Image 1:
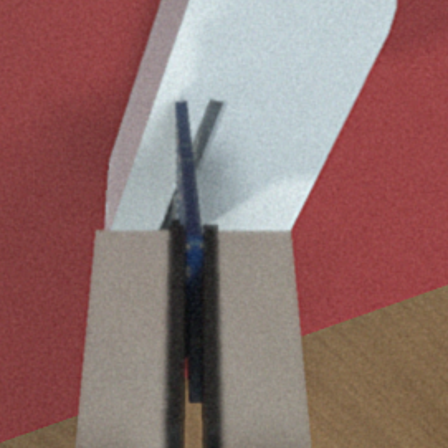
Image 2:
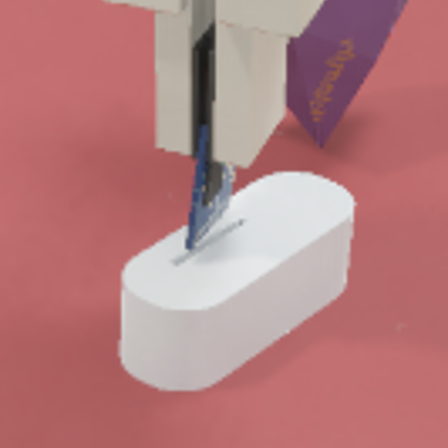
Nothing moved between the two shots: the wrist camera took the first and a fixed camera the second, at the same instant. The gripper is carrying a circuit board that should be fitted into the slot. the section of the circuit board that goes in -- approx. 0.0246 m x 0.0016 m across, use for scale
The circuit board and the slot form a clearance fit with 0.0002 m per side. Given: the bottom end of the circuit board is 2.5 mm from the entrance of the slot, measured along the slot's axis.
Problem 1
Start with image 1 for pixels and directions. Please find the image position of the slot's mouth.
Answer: (188, 174)
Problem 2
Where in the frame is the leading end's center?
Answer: (182, 181)
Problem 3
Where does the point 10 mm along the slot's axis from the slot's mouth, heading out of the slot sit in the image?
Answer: (189, 221)
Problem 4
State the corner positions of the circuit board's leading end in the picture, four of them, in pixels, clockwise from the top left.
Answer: (174, 100), (187, 100), (188, 253), (177, 253)
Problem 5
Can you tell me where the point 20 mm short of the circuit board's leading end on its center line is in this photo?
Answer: (190, 268)
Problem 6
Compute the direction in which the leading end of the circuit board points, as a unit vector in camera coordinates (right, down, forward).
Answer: [-0.06, -0.59, 0.81]
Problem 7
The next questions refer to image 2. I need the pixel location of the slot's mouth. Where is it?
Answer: (209, 240)
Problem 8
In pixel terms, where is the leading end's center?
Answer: (207, 228)
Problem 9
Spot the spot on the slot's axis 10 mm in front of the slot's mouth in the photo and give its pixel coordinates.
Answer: (211, 203)
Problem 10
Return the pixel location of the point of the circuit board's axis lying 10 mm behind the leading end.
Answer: (212, 189)
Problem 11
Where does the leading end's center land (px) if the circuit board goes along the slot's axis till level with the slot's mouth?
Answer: (206, 237)
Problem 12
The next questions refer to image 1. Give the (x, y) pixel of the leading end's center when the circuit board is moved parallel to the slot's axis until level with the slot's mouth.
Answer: (181, 169)
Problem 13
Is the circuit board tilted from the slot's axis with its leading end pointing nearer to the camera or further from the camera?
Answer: further
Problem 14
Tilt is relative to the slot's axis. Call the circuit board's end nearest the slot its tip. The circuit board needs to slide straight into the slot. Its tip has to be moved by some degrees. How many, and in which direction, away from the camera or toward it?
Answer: 6 degrees, toward the camera.
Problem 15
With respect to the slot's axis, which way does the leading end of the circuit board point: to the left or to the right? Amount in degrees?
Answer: 2 deg left
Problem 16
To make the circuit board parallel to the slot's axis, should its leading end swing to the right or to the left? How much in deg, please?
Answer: 2 deg right
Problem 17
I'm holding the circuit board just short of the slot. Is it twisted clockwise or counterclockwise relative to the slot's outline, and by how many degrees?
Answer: Counterclockwise, 18 degrees.
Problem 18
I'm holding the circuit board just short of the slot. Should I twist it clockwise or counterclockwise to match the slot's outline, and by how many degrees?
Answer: Clockwise, 18 degrees.
